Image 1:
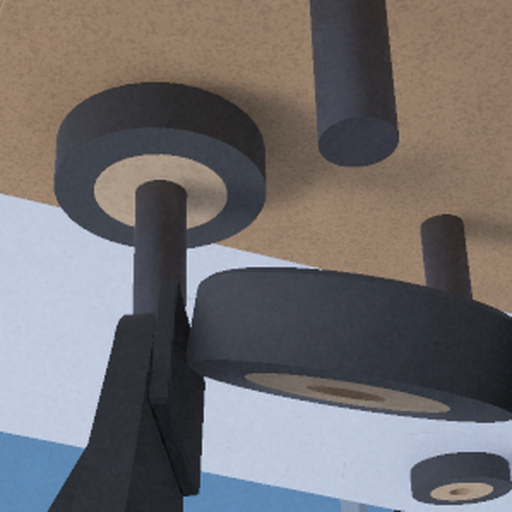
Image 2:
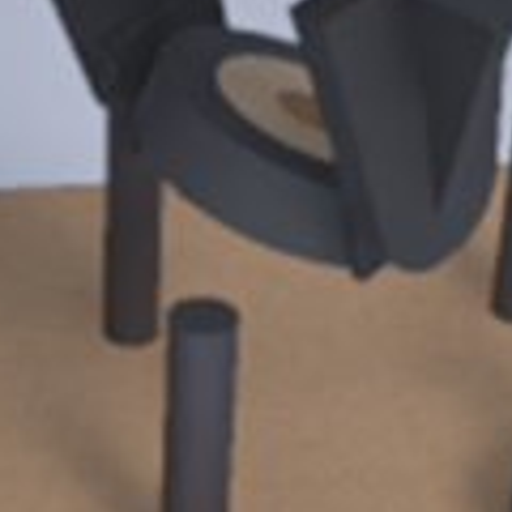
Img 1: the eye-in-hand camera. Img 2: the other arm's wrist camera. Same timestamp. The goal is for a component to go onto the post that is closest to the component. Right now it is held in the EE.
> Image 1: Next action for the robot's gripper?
Swing the component's rear end 13.2° right and 15.8° toward the camera, pivoting on its leading end. Move the component 1.4 mm right and 10.9 mm toward the camera. Then push it straight on.
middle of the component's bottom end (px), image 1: (359, 310)
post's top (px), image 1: (358, 142)
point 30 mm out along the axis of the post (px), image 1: (376, 368)
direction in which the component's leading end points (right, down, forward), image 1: [0.17, -0.98, 0.09]
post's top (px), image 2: (203, 315)
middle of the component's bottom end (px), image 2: (276, 179)
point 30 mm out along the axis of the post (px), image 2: (212, 109)
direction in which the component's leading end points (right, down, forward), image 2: [-0.35, 0.77, 0.54]
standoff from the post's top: 17.0 mm
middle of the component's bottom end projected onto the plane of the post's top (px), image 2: (269, 291)
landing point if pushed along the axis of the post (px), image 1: (351, 195)
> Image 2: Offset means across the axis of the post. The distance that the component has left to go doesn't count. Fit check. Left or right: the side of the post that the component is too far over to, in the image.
Right
